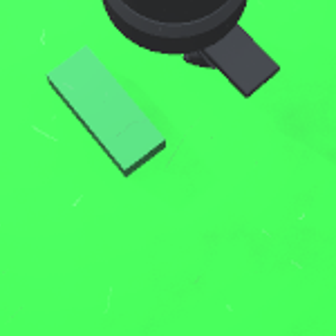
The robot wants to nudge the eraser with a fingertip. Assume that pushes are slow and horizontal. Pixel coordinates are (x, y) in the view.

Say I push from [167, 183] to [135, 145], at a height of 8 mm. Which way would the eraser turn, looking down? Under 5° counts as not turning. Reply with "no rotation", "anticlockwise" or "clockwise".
no rotation
